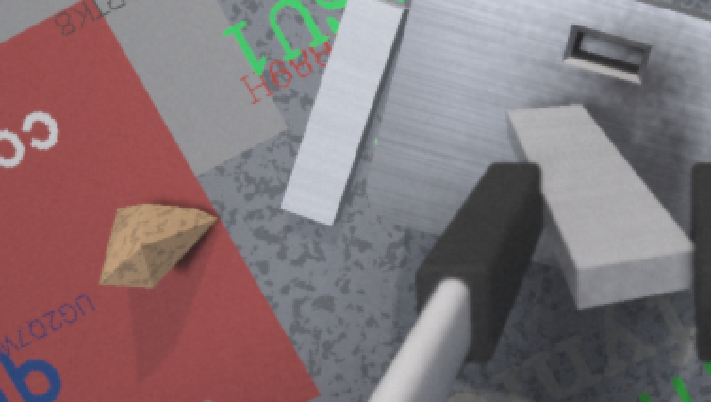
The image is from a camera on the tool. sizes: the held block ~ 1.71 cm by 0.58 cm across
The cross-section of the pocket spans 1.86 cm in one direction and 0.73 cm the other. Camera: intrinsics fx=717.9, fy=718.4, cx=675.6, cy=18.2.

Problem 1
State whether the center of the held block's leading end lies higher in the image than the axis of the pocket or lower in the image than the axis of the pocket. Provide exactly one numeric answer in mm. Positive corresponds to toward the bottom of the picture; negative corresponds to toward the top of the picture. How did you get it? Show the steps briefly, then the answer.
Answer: Tip at (544, 119), pocket at (606, 53)
Gap along the axis ≈ 26.3 mm
Pushed straight in, it lands at (562, 98)
Its miss has a component of 44.9 px toward the bottom of the picture
Scale that way ≈ 3.72 px/mm
Offset = 44.9 / 3.72 = 12.1 mm
So: 12.1

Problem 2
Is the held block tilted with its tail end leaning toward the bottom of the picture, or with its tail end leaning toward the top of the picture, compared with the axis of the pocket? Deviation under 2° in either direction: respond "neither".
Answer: Down

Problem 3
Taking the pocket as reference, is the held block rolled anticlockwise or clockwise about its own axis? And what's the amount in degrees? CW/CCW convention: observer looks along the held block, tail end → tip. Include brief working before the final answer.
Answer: Across its tip, its midline runs from (506, 123) to (580, 116)
Matched to the pocket, that would run from (507, 113) to (579, 125)
So it's rolled about 16° anticlockwise
So: Anticlockwise, 16°

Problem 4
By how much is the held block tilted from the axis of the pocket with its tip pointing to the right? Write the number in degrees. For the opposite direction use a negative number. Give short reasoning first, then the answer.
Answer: Tip at (544, 119)
50 mm back along its center line: (598, 209)
If it were straight, that would be at (487, 184)
The difference has a component of 105.9 px to the right
At about 6.09 px/mm, that's 105.9 / 6.09 = 17.4 mm
Its tail end leans asin(17.4 / 50) = 20° that way, so its tip points to the left
So: -20
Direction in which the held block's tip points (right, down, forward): [-0.35, -0.17, 0.92]
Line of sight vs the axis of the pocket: 9°
